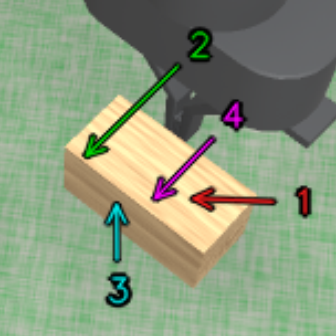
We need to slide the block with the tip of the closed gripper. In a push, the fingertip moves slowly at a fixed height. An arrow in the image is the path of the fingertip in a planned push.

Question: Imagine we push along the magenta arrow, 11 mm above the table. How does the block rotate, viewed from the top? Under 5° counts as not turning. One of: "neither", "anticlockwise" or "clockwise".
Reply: neither
